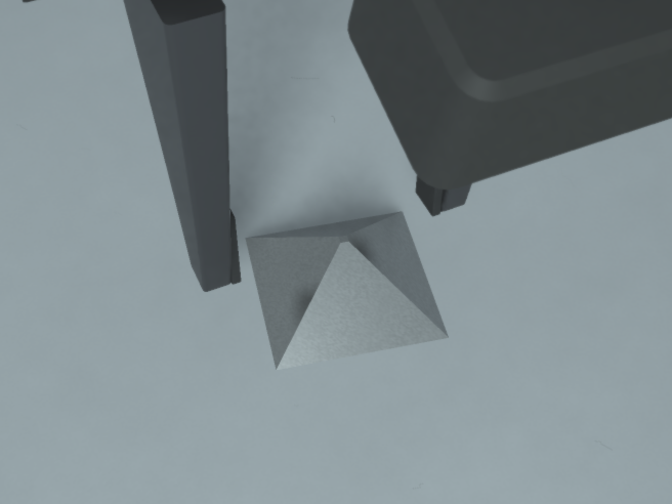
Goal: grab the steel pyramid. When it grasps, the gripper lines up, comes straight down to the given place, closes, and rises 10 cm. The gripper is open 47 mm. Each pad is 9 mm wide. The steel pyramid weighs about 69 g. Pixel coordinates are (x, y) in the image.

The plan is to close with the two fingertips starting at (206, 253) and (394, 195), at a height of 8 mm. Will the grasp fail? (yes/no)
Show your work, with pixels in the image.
Way in: clear.
The fingers overlap it by 1 mm from their tips.
They meet a corner or a slope.
That's too steep for friction to hold.
Answer: yes
